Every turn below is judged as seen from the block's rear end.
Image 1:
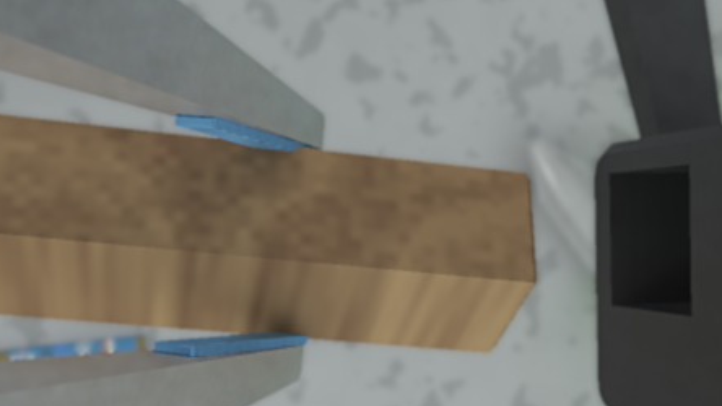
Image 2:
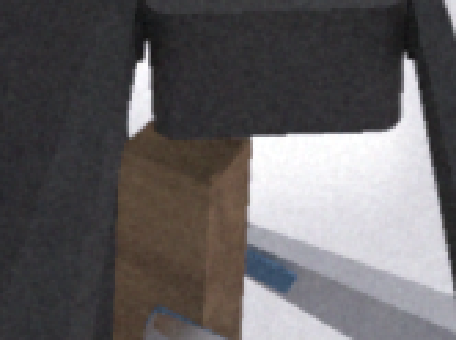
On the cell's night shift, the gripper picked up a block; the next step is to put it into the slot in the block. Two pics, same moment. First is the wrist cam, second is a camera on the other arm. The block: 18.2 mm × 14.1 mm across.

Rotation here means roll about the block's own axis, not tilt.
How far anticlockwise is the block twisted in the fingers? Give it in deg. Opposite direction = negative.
30
